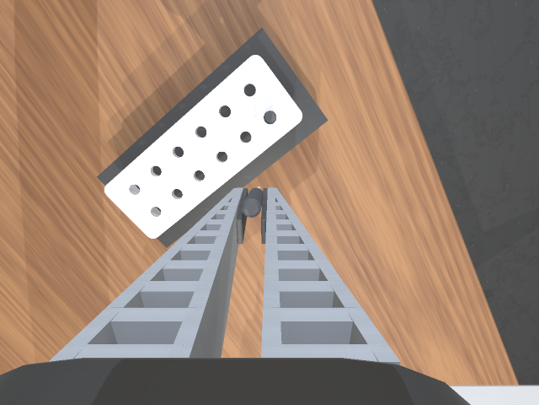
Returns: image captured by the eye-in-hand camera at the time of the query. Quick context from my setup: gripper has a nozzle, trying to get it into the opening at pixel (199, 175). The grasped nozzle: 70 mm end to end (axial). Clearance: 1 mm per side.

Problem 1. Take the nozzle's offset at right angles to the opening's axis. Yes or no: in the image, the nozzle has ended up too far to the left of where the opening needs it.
No

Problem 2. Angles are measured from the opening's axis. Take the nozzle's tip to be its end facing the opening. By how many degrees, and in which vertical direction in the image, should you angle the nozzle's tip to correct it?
8° up
